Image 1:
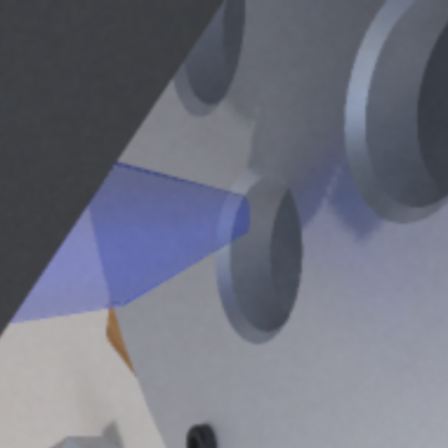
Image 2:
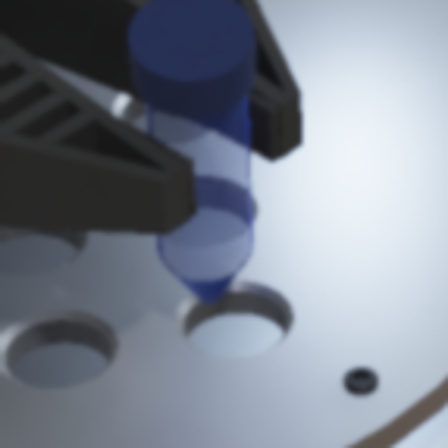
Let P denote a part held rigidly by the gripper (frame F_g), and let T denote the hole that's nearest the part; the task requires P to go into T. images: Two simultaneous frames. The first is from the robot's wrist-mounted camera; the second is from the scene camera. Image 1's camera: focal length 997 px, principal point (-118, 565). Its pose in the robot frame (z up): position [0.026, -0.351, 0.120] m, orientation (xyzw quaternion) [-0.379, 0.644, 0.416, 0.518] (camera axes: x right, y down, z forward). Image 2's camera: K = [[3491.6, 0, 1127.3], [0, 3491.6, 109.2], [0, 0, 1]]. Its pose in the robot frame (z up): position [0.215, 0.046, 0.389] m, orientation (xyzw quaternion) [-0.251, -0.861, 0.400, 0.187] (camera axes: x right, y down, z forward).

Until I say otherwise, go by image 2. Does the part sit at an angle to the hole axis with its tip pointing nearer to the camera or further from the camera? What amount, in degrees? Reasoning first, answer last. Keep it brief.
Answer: If it were straight, the part would be seen about 49° from end-on
It's seen about 37° from end-on
Its back end leans 49 - 37 = 12° nearer to the camera, so its tip points further from the camera
=> 12° further
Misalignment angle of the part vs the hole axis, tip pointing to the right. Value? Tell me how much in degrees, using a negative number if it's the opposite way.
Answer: 0
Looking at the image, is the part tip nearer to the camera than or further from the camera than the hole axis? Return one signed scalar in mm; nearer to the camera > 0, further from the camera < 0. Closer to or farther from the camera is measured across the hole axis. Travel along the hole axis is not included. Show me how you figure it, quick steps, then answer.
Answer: Image 2: tip at (209, 294), hole at (234, 318)
Image 1: tip at (244, 214), hole at (255, 257)
Let g be the gap along the axis, d the offset away from image 2's camera, and s the offset to the right in image 2
s ≈ -3.1 mm
In image 2 it looks 3.4 mm out along the axis: 0.75 g + 0.66 d = 3.4
In image 1 it looks 0.8 mm out along the axis: 0.88 g - 0.46 d - 0.11 s = 0.8
Solving: g = 2.0 mm, d = 2.9 mm
=> -2.9
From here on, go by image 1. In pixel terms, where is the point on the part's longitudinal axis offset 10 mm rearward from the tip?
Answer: (127, 232)
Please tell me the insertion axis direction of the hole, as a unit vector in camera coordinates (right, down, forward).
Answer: [0.98, -0.14, 0.12]
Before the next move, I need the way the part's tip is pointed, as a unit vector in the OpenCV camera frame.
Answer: [0.99, -0.13, -0.09]
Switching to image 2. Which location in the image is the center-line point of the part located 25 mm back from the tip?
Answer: (201, 175)
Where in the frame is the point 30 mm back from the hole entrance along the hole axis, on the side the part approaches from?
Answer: (226, 141)
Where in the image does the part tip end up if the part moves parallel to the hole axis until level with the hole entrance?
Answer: (209, 305)
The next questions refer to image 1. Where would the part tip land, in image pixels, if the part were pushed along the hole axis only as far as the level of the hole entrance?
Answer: (267, 211)
